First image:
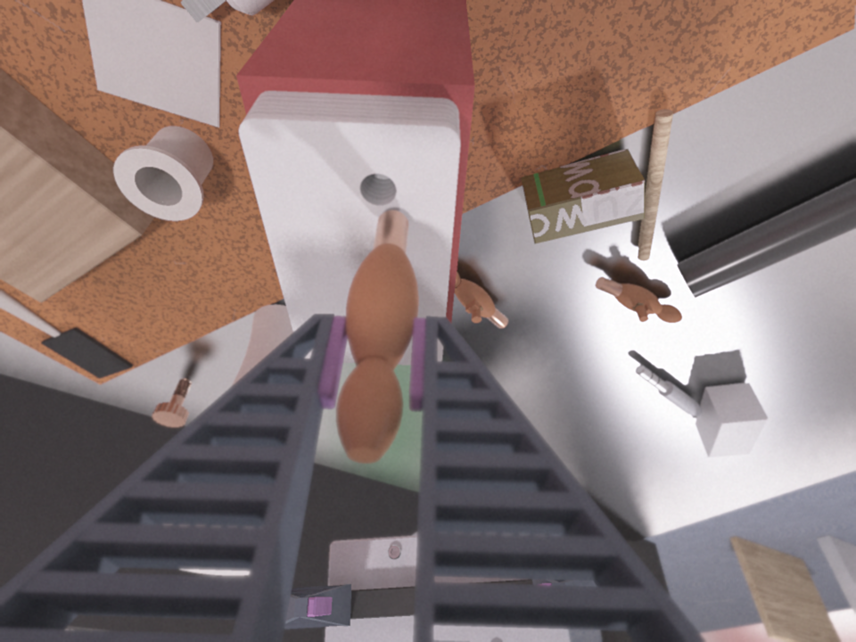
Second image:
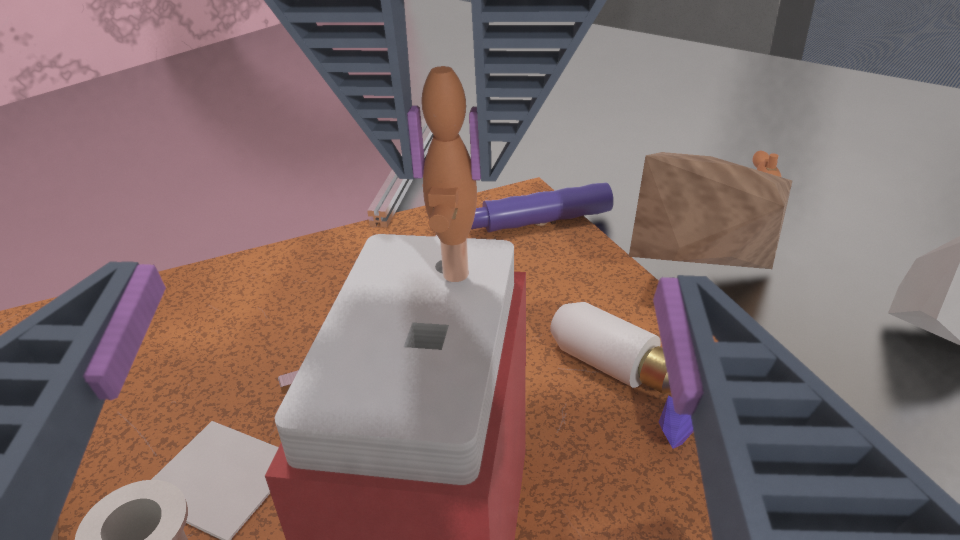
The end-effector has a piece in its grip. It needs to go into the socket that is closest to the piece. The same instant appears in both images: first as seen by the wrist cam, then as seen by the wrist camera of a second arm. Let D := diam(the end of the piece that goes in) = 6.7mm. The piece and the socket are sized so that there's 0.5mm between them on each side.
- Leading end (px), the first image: [393, 222]
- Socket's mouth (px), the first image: [378, 189]
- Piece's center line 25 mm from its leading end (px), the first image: [382, 306]
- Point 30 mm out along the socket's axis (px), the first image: [360, 291]
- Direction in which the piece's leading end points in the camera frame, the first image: [0.02, -0.73, 0.68]
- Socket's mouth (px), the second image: [449, 265]
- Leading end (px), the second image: [455, 274]
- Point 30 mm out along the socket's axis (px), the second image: [441, 164]
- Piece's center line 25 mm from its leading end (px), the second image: [449, 188]
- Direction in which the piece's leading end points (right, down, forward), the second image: [0.04, 0.82, 0.57]
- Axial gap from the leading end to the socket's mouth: 2.0 mm
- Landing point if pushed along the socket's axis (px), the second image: [456, 281]
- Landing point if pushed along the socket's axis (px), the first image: [393, 217]
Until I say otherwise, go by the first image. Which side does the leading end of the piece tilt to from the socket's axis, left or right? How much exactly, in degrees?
0°
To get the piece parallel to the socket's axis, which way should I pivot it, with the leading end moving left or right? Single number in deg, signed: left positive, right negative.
0
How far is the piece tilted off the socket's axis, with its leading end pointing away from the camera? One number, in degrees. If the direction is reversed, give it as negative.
0
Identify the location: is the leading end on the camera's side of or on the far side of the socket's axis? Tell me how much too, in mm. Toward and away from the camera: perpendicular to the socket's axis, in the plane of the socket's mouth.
6.0 mm to the far side
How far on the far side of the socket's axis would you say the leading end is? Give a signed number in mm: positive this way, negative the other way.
+6.0
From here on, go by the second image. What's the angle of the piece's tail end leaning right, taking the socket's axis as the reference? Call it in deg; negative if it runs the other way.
0
